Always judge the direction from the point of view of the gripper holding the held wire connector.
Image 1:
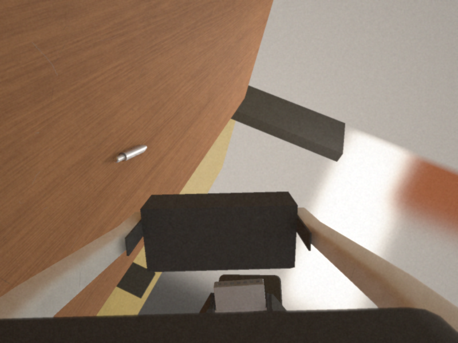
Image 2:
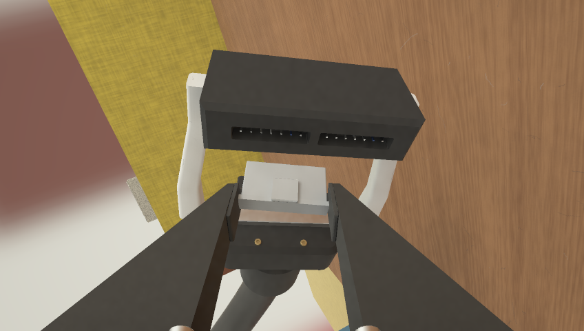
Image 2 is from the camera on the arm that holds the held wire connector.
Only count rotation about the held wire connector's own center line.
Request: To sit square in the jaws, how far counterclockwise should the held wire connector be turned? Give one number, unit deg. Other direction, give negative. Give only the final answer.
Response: 5
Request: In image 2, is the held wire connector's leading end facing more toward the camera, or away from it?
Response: away
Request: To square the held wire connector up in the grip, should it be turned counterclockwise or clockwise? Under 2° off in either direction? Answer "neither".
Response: counterclockwise
